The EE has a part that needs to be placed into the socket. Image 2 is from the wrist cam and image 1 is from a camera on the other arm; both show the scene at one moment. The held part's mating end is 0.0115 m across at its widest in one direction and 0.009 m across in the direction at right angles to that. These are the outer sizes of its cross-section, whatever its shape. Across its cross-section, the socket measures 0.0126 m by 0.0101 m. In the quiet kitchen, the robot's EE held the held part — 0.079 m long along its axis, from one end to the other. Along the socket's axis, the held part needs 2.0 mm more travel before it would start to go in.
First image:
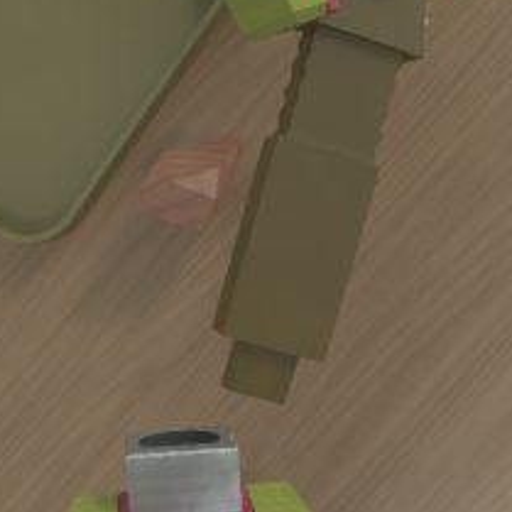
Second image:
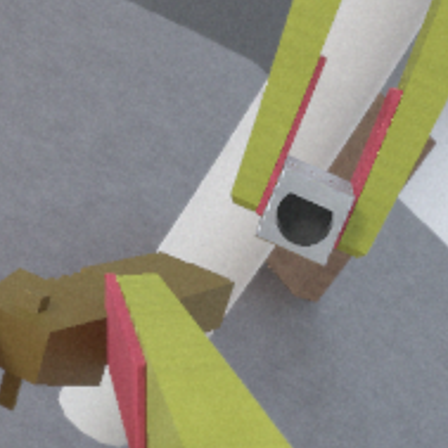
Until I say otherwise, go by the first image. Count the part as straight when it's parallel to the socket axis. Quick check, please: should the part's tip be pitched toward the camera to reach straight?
No
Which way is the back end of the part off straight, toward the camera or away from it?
Away from the camera, by 3°.
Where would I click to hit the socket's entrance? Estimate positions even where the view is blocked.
[179, 439]
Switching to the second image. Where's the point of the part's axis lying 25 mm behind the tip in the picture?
[157, 298]
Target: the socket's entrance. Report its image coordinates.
[304, 217]
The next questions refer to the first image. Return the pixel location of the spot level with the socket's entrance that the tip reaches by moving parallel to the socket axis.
[253, 405]
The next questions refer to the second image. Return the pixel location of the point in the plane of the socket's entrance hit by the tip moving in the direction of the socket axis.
[208, 282]
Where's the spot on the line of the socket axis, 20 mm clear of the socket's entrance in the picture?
[303, 235]
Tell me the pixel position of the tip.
[207, 284]
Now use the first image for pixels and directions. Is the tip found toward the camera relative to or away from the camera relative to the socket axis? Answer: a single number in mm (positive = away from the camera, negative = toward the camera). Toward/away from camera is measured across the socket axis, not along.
+22.7
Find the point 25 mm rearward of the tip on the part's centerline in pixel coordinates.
[293, 253]
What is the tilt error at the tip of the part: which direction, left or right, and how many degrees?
Left, 19°
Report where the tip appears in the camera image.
[252, 394]
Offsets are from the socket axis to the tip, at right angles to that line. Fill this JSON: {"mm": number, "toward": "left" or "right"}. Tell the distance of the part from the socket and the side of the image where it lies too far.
{"mm": 12.2, "toward": "right"}
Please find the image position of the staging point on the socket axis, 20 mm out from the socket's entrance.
[169, 309]
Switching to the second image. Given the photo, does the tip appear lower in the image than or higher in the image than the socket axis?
Lower
